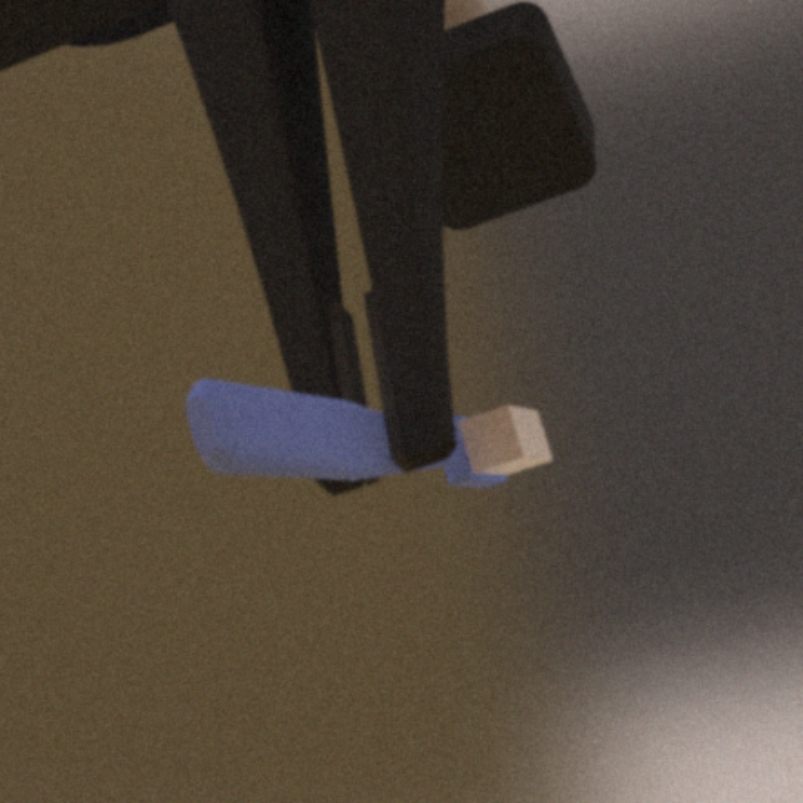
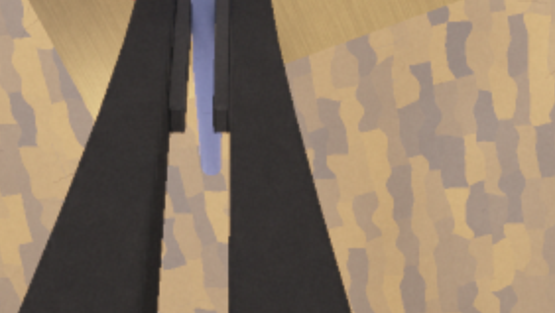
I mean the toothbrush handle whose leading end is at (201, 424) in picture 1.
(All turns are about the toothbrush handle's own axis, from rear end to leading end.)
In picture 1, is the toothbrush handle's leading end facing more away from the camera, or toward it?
toward

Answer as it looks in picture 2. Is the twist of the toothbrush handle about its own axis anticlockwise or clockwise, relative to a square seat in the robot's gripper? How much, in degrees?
0 degrees
